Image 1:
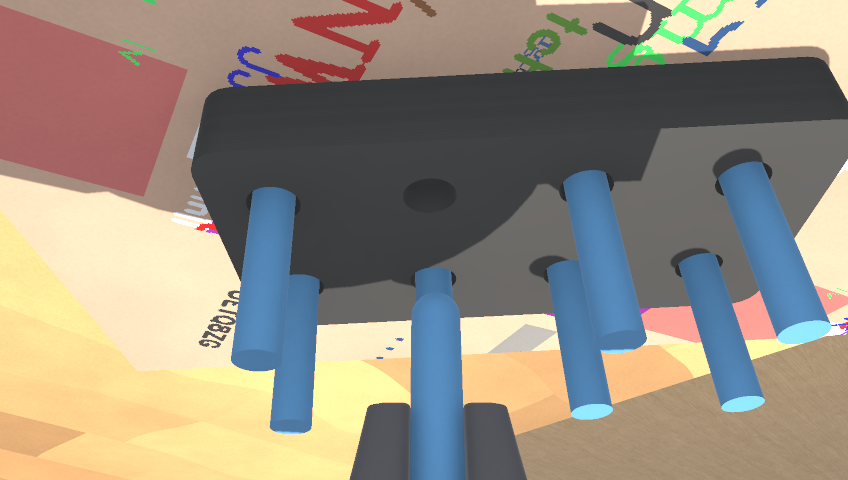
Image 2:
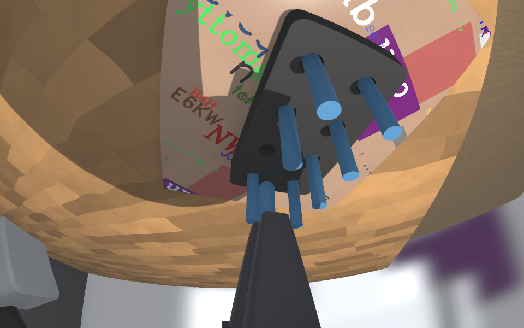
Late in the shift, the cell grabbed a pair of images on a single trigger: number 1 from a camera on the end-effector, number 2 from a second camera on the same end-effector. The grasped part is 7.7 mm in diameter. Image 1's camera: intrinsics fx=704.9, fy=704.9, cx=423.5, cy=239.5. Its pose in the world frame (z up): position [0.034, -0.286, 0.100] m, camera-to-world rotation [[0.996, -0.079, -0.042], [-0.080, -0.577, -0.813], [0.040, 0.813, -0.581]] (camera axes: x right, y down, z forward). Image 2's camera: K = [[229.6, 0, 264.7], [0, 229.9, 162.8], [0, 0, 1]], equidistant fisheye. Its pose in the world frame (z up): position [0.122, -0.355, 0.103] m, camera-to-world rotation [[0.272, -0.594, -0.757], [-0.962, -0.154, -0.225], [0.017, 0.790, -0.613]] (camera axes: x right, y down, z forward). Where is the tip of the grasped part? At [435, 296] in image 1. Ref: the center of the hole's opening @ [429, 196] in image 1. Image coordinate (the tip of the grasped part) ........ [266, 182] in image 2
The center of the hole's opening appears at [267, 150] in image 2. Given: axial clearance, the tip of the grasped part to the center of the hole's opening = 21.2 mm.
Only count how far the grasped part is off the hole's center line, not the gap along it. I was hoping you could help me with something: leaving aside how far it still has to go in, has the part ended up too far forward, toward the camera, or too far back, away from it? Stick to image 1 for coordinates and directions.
forward
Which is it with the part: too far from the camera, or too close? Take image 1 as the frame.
Too close to the camera, 0.7 mm.
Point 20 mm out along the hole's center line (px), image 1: [435, 291]
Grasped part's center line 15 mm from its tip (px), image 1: [436, 383]
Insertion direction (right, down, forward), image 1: [-0.04, -0.81, 0.58]
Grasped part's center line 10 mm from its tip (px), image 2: [266, 200]
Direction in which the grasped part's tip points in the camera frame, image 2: [0.00, -0.81, 0.58]
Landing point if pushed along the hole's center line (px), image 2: [266, 150]
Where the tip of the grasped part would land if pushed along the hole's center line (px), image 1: [429, 193]
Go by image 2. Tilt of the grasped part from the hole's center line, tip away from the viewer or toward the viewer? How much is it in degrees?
2 deg toward
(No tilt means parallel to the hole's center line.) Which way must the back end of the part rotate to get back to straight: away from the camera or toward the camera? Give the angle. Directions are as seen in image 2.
Toward the camera, 2°
